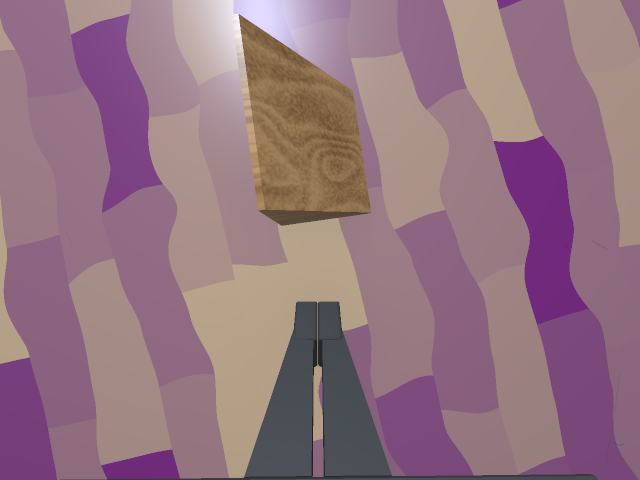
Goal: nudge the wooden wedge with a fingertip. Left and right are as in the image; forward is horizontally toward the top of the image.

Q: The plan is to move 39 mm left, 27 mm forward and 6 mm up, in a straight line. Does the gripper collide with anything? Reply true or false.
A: false

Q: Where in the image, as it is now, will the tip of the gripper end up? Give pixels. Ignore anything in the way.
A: [222, 252]

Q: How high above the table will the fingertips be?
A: 15 mm

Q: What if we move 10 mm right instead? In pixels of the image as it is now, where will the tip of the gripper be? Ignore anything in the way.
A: [341, 315]
